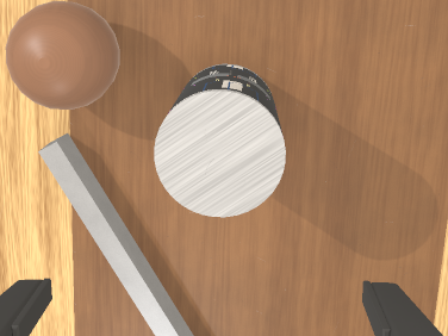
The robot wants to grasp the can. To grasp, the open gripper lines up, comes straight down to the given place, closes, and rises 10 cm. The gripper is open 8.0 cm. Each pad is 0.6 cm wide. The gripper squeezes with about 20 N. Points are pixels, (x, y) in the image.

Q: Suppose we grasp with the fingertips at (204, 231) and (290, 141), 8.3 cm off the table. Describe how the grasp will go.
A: It slips out as the fingers close.
